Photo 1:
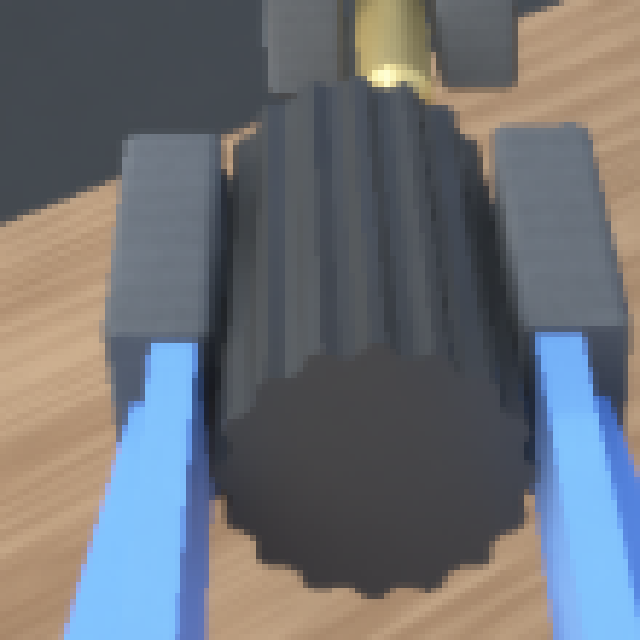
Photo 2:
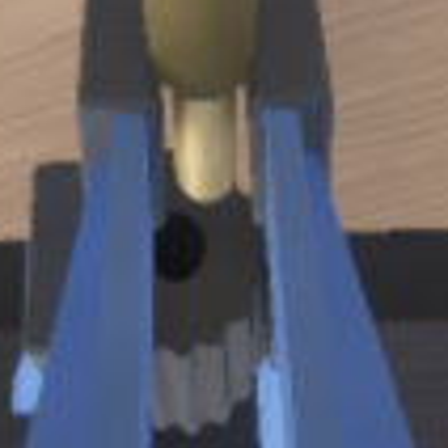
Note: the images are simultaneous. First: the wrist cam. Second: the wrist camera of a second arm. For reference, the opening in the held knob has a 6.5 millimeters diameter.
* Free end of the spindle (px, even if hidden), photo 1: (397,110)
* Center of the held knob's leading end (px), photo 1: (356,185)
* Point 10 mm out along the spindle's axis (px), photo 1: (405,203)
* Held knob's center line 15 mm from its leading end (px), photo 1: (368,361)
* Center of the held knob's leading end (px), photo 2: (175,246)
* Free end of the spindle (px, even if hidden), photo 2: (206,173)
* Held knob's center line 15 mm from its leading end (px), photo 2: (182,301)
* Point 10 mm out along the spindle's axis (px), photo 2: (208,216)
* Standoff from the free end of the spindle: 10.8 mm
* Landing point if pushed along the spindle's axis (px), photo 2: (172,199)
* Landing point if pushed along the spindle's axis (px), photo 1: (351,86)
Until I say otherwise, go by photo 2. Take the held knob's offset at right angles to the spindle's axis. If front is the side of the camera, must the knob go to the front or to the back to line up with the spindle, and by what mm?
To the back, 2.2 mm.
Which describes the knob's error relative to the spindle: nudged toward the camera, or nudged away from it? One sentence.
It's nudged toward the camera.
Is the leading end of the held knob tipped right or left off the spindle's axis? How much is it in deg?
1 degree left
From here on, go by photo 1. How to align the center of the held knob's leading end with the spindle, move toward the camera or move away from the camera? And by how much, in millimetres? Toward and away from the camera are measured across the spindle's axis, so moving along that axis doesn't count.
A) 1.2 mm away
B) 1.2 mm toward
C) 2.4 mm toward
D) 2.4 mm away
D
